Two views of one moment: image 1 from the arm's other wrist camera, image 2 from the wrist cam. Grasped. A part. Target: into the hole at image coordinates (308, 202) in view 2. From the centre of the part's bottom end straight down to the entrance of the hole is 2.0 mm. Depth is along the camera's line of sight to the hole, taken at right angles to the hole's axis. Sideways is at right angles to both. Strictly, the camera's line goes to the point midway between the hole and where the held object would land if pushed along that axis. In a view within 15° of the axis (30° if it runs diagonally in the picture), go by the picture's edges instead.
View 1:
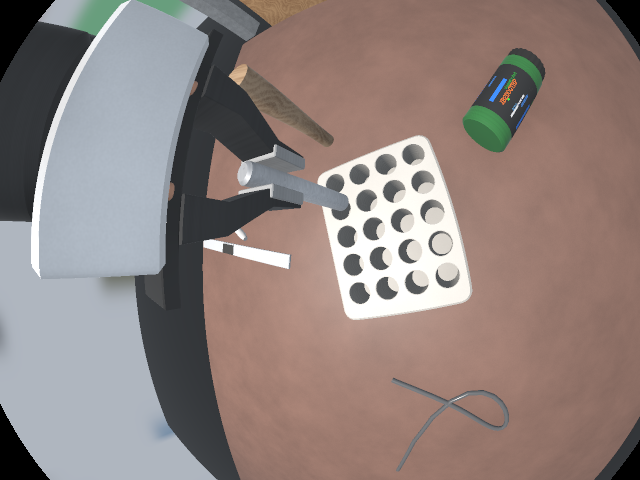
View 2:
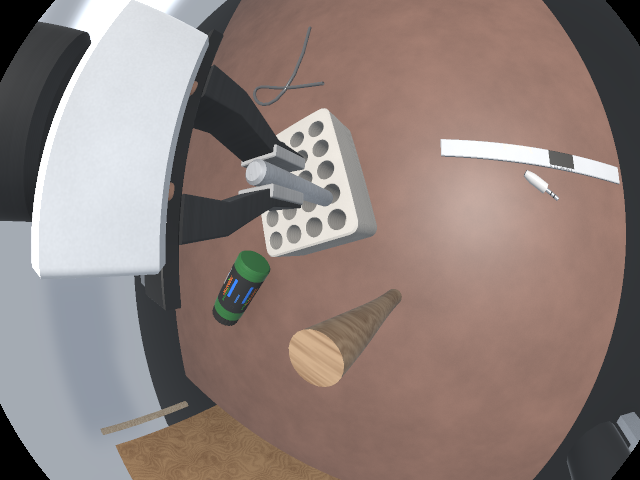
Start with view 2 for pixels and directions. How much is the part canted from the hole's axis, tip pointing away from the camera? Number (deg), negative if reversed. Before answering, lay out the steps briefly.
Tip at (326, 198)
50 mm back along its center line: (289, 184)
If it were straight, that would be at (279, 182)
The difference has a component of 9.1 px closer to the camera
At about 1.35 px/mm, that's 9.1 / 1.35 = 6.7 mm
Its tail end leans asin(6.7 / 50) = 8° that way, so its tip points farther from the camera
So: 8

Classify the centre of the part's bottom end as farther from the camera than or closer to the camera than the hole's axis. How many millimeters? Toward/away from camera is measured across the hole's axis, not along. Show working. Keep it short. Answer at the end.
View 2: tip at (326, 198), hole at (308, 202)
View 1: tip at (342, 202), hole at (366, 200)
Let g be the gap along the axis, d the offset away from view 2's camera, and s the offset downward in view 2
s ≈ -6.6 mm
In view 2 it looks -11.3 mm out along the axis: 0.59 g + 0.8 d + 0.03 s = -11.3
In view 1 it looks 13.6 mm out along the axis: 0.39 g - 0.91 d + 0.16 s = 13.6
Solving: g = 1.9 mm, d = -15.3 mm
So: closer, 15.3 mm
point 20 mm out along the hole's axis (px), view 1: (354, 194)
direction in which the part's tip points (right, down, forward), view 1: [0.60, 0.05, 0.80]
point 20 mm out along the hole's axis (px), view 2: (292, 197)
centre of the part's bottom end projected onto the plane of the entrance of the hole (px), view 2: (327, 199)
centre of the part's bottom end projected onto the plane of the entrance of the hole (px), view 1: (344, 203)
